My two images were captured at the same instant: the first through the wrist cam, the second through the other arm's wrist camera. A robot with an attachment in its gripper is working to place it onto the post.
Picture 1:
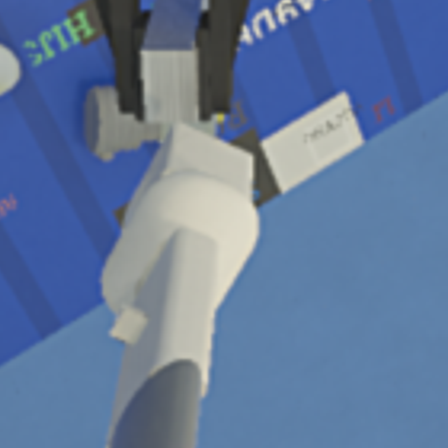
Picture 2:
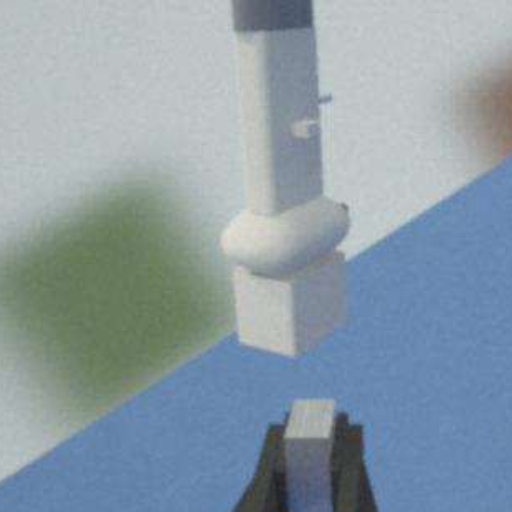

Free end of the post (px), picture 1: (169, 87)
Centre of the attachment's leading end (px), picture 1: (189, 183)
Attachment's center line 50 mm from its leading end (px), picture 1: (162, 370)
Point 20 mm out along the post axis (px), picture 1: (157, 142)
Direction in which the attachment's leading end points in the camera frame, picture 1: [-0.01, -0.48, 0.88]
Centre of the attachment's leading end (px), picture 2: (295, 330)
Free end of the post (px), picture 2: (311, 417)
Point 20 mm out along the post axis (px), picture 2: (306, 326)
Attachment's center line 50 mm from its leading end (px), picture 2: (279, 85)
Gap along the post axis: 13.7 mm
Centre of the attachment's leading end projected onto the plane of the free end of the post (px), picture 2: (298, 389)
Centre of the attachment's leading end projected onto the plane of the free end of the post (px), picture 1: (195, 144)

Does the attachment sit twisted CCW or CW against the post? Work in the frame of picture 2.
It sits twisted 28° CW.

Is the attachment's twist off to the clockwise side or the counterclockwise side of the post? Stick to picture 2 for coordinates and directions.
clockwise

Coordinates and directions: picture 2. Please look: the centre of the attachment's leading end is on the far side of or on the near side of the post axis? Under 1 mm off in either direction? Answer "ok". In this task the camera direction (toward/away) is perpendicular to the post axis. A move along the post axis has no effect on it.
Far side

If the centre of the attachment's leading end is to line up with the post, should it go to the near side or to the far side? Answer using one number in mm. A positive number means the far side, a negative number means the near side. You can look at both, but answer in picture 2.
-11.4

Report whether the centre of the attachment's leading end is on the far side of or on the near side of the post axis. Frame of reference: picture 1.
Far side
